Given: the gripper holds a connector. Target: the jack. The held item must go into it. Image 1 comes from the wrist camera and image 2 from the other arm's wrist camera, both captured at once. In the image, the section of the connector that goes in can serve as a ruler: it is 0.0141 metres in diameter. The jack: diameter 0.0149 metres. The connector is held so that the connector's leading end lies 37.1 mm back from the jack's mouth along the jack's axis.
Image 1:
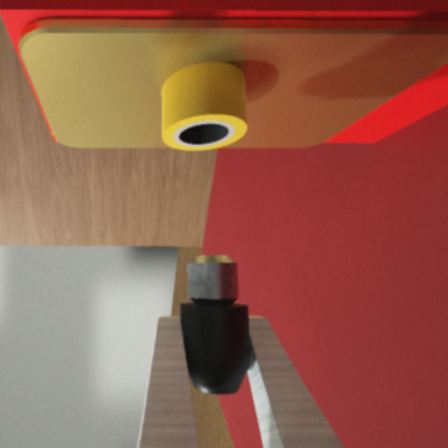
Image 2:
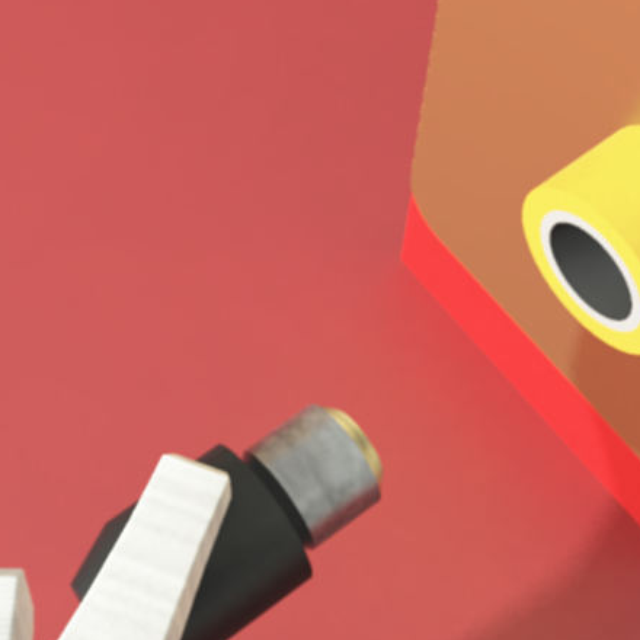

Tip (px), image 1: (211, 256)
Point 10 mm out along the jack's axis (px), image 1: (204, 166)
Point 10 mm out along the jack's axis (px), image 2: (530, 314)
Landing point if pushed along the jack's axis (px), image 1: (208, 134)
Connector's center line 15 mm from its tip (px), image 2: (256, 516)
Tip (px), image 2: (357, 443)
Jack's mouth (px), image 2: (590, 271)
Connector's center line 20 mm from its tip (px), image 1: (213, 325)
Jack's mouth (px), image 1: (203, 134)
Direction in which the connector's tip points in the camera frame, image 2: [0.80, -0.53, 0.29]
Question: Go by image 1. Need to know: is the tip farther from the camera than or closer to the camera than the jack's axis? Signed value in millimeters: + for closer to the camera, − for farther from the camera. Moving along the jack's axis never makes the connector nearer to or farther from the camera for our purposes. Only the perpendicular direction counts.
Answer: -0.5
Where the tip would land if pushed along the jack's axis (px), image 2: (587, 276)
